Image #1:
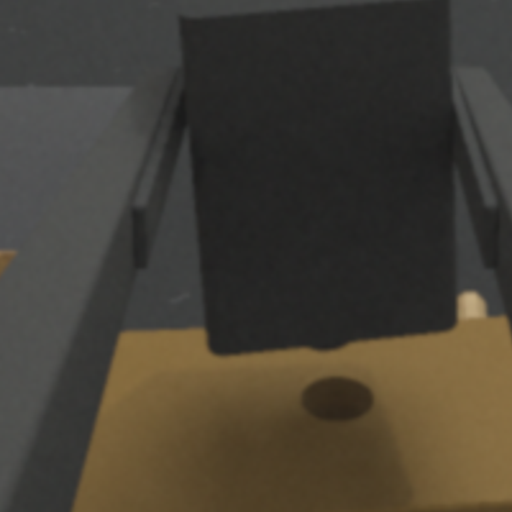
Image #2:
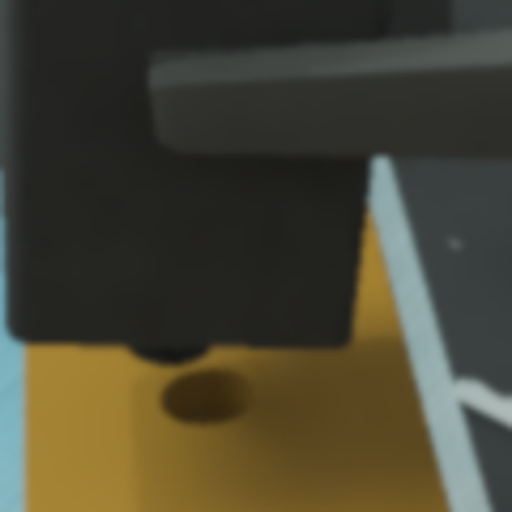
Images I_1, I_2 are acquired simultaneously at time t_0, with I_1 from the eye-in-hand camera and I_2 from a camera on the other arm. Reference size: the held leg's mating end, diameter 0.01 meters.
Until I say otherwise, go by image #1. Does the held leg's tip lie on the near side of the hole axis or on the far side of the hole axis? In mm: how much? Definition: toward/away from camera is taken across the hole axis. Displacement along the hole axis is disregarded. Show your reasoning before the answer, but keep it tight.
Image #1: tip at [326, 328], hole at [337, 398]
Image #2: tip at [166, 339], hole at [208, 396]
Let g be the gap along the axis, d the offset away from image #1's camera, and s the offset to the right in image #1
s ≈ -1.7 mm
In image #1 it looks 9.1 mm out along the axis: 0.82 g + 0.57 d = 9.1
In image #2 it looks -3.4 mm across the axis (right is positive): -1.0 d + 0.1 s = -3.4
Solving: g = 8.9 mm, d = 3.2 mm
Answer: far side, 3.2 mm
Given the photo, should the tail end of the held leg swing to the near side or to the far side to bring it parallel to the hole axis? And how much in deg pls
far side, 10°
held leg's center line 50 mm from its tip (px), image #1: [308, 16]
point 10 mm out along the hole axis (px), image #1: [337, 334]
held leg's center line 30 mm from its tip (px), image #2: [181, 86]
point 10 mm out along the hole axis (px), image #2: [197, 319]
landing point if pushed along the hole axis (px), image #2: [177, 407]
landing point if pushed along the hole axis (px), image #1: [325, 384]
